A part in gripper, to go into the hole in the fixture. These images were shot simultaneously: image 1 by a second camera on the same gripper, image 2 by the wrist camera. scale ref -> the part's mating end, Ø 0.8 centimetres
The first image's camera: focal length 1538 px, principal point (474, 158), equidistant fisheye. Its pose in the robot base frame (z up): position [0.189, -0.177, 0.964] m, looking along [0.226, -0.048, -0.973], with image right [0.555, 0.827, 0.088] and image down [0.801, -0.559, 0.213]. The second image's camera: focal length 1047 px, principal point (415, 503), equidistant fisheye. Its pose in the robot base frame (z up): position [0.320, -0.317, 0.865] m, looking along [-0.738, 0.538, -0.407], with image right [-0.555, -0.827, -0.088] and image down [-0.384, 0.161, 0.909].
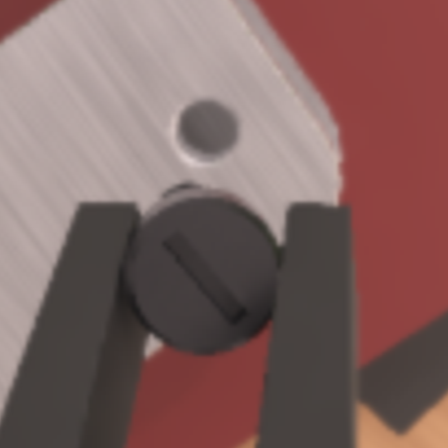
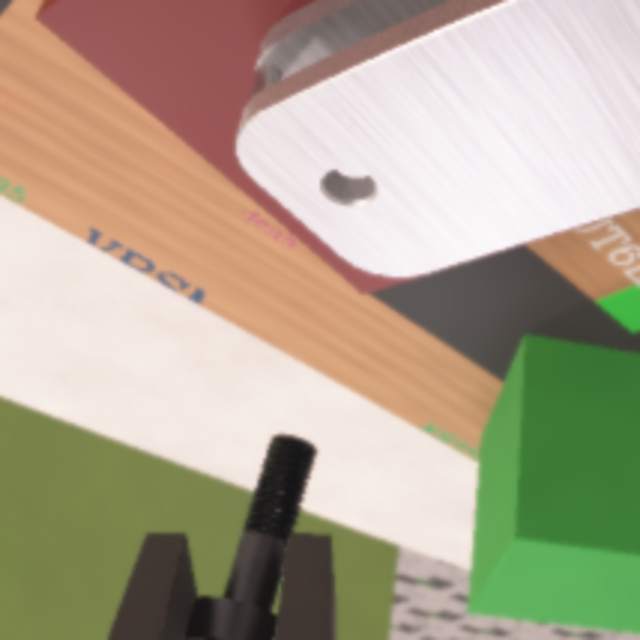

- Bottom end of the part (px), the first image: (187, 215)
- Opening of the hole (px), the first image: (206, 132)
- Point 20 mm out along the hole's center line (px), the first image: (193, 161)
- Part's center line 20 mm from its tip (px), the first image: (197, 249)
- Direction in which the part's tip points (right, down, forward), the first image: [-0.23, -0.13, 0.96]
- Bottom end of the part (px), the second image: (294, 444)
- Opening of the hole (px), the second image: (349, 187)
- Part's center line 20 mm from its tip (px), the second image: (258, 564)
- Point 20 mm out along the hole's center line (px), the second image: (334, 275)
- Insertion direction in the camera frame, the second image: [0.09, -0.91, 0.41]
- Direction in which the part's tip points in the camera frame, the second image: [0.23, -0.92, 0.33]
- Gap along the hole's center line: 52.3 mm
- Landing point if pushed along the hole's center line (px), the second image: (337, 189)
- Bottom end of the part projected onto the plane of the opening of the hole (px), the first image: (220, 127)

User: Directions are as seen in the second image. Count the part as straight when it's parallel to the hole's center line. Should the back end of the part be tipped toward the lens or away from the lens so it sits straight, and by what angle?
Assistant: Toward the lens, 6°

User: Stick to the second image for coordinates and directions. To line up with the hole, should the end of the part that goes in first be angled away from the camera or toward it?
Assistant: away

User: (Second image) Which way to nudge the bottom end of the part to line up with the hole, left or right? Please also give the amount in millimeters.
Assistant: Right, 2.1 mm

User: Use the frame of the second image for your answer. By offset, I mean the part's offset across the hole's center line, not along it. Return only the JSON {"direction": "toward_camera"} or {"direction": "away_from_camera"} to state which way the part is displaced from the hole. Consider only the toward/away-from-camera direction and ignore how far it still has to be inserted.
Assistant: {"direction": "away_from_camera"}

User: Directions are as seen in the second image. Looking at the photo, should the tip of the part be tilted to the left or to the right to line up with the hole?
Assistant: To the left.

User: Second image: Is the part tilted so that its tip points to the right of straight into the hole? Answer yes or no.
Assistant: yes

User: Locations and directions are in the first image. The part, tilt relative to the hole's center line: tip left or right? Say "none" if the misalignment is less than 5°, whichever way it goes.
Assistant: Left

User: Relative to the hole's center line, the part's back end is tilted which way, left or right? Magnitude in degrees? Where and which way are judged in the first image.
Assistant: Right, 8°
